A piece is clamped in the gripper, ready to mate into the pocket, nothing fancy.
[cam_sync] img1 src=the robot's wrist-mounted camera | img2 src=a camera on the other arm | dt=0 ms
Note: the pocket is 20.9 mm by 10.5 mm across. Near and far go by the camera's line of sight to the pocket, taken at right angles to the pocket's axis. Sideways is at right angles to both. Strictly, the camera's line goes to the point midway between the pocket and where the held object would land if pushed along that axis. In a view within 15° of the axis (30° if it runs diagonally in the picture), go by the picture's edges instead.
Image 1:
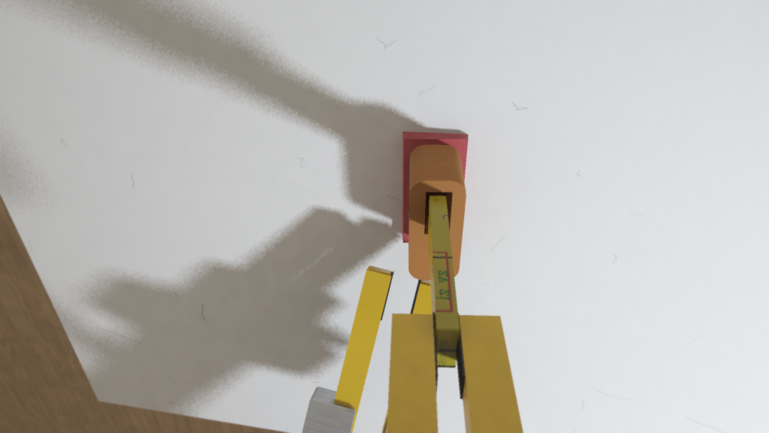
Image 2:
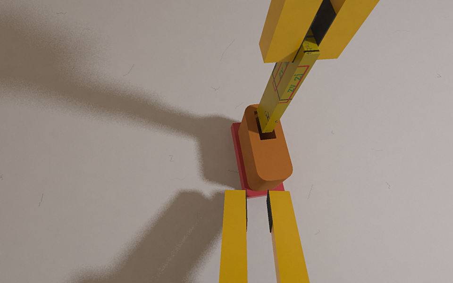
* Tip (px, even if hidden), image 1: [436, 212]
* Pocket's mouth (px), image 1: [438, 213]
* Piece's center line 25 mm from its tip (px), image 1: [439, 252]
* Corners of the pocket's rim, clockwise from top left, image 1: [425, 191], [452, 192], [449, 234], [424, 234]
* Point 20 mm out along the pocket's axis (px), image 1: [440, 244]
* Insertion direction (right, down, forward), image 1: [0.05, -0.58, 0.82]
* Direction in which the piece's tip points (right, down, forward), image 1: [0.05, -0.58, 0.82]
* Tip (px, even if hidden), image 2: [264, 120]
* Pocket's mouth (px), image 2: [264, 124]
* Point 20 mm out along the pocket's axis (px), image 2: [273, 108]
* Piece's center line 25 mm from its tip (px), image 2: [274, 99]
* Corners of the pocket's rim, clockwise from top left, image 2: [253, 111], [269, 109], [276, 138], [260, 140]
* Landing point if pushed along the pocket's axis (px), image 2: [263, 122]
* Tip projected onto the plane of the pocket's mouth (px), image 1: [436, 210]
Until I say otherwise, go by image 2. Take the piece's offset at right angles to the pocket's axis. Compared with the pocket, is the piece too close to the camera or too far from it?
Too far
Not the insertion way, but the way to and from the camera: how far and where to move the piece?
1 mm closer to the camera
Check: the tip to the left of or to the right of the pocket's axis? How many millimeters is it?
Left, 2 mm
